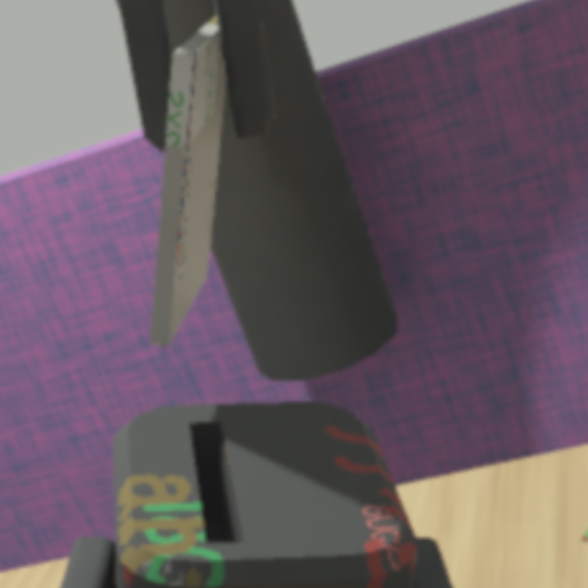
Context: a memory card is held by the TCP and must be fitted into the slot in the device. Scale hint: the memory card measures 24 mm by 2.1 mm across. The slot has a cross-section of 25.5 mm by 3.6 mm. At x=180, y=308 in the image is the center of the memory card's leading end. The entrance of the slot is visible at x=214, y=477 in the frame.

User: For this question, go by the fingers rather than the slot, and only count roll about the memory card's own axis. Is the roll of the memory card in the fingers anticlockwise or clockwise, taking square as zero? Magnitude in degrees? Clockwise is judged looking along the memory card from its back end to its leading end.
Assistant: Clockwise, 14 degrees

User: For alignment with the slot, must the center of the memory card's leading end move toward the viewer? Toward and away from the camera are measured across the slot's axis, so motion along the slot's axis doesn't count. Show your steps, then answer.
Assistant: Leading end at x=180, y=308, slot at x=214, y=477
Gap along the axis ≈ 6.6 mm
Pushed straight in, it lands at x=180, y=360
Its miss has a component of 116.5 px away from the viewer
Scale that way ≈ 3.94 px/mm
Offset = 116.5 / 3.94 = 29.6 mm
Final answer: Yes

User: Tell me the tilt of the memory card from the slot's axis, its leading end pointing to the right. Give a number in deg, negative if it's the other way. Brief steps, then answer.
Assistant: Leading end at x=180, y=308
30 mm back along its center line: x=202, y=52
If it were straight, that would be at x=178, y=51
The difference has a component of 24.1 px to the right
At about 9.2 px/mm, that's 24.1 / 9.2 = 2.6 mm
Its back end leans asin(2.6 / 30) = 5° that way, so its leading end points to the left
Final answer: -5

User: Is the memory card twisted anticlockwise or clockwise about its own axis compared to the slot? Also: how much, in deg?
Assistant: Clockwise, 14 degrees

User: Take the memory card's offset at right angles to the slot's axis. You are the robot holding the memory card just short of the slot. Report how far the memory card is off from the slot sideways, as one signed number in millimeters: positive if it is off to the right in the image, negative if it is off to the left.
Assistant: -3.7 mm

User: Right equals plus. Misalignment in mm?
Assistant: -3.7 mm
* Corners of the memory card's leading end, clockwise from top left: x=190, y=275, x=207, y=277, x=168, y=347, x=149, y=344
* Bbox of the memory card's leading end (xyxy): [149, 275, 207, 347]
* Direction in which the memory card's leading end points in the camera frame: [-0.10, 0.90, 0.43]
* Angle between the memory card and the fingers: 15 degrees
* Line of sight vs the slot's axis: 61 degrees
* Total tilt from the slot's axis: 5 degrees
